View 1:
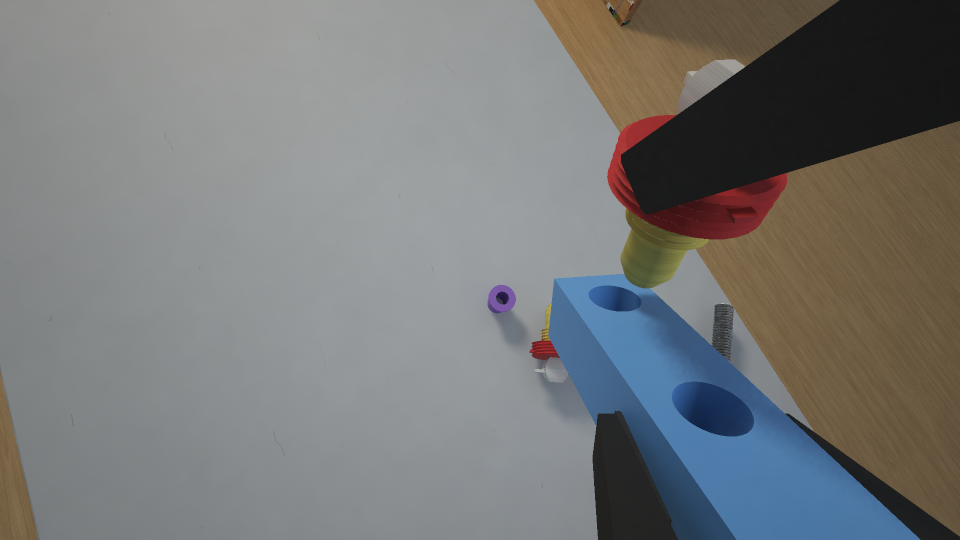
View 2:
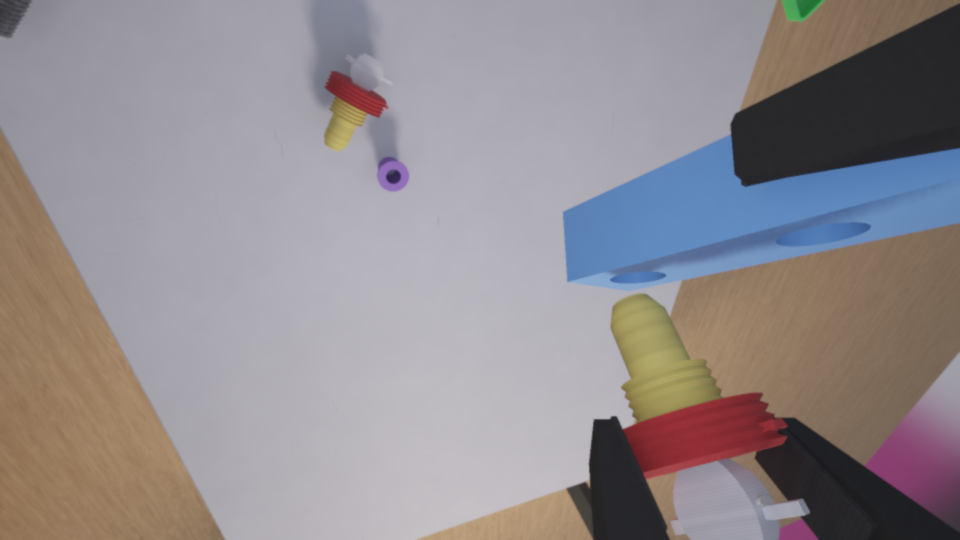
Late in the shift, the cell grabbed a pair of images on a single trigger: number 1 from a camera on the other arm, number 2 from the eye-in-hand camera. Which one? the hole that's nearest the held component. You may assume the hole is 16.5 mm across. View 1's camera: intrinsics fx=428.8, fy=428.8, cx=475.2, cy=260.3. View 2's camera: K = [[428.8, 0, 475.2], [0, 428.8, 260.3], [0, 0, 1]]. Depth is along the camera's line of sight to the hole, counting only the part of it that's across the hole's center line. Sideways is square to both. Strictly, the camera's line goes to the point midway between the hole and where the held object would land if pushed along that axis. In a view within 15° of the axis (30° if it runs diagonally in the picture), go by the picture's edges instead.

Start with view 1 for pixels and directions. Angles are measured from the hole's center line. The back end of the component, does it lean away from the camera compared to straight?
No

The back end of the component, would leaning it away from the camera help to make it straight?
Yes

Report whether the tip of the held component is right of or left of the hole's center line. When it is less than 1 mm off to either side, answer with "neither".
right

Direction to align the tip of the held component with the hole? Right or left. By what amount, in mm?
left, 6.7 mm

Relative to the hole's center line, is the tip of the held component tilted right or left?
left

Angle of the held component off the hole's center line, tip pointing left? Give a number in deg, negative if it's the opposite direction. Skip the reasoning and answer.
9.2

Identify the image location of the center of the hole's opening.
[614, 297]

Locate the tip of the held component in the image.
[641, 275]

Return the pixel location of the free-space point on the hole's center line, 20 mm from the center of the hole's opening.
[624, 240]

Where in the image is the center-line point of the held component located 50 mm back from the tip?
[711, 129]

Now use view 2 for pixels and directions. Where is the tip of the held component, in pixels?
[630, 302]

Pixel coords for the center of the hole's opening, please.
[637, 278]

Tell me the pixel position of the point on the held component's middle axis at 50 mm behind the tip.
[714, 490]

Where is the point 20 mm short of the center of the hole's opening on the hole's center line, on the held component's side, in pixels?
[644, 343]

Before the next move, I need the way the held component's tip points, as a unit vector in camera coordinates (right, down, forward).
[-0.21, -0.83, 0.52]

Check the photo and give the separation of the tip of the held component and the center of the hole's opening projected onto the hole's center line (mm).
8.5 mm

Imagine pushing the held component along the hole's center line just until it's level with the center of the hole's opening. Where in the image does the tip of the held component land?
[627, 274]

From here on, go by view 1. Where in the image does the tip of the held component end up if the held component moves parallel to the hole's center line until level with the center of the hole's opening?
[636, 298]

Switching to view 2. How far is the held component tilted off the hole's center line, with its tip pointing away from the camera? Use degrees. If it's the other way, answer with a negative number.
11.3

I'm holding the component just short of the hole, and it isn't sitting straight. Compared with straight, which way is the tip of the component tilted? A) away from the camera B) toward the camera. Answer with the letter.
A
